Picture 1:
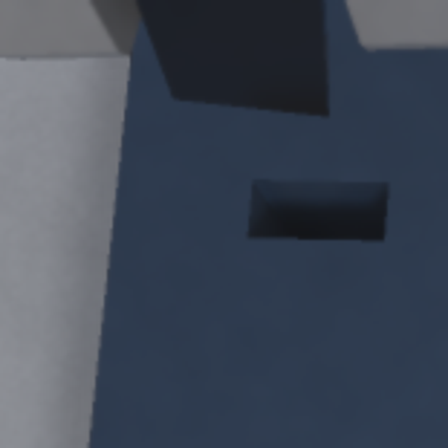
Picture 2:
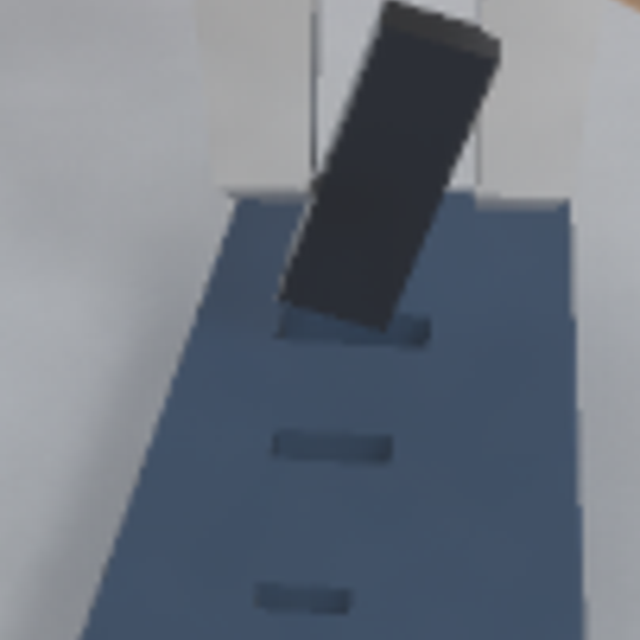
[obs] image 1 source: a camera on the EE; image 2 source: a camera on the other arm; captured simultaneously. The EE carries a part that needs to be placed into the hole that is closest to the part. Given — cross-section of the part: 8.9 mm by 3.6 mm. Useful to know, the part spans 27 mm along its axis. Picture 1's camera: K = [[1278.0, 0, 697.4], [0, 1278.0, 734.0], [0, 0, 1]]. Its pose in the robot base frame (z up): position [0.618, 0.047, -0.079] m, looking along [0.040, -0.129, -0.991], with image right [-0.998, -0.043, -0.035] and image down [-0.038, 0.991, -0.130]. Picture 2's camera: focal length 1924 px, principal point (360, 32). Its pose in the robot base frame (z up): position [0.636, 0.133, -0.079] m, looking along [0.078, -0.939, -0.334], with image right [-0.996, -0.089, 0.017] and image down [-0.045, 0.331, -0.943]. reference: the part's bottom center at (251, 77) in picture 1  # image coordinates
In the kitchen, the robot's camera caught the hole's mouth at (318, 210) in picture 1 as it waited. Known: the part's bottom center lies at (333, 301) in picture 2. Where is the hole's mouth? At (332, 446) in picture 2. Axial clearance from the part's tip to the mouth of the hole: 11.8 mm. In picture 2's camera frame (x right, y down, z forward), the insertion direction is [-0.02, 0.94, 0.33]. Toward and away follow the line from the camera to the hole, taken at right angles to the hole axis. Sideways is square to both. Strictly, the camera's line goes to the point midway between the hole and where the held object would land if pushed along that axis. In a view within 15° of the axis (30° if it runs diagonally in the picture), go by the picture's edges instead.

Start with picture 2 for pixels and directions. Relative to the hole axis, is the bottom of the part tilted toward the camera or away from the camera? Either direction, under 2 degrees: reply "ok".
away
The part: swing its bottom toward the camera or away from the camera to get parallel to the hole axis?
toward
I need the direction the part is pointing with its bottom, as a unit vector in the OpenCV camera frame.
[-0.29, 0.78, 0.55]
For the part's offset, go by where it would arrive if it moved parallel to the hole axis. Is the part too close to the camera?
No.
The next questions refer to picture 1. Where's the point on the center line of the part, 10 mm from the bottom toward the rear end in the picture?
(236, 5)
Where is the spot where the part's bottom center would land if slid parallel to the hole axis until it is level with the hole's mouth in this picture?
(317, 186)
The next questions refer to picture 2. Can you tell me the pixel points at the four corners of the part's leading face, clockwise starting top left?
(281, 270), (388, 301), (385, 332), (276, 301)
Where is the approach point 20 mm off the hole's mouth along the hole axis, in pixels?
(335, 214)
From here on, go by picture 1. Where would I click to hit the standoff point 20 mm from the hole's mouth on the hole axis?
(195, 9)
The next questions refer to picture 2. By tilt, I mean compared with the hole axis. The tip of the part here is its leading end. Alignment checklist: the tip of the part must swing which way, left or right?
right
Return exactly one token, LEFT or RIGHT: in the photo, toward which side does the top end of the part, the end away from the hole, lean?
RIGHT
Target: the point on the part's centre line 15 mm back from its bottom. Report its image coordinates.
(391, 155)
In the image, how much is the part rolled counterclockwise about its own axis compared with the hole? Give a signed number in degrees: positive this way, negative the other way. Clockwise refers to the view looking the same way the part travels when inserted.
3
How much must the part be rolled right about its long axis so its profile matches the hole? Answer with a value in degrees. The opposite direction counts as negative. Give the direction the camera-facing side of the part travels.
-3
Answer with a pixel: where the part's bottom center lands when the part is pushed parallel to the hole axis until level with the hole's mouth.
(331, 435)
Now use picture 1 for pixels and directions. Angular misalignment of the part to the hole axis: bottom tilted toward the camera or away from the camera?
away
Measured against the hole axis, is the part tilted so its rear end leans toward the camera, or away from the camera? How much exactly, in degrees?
toward, 21 degrees
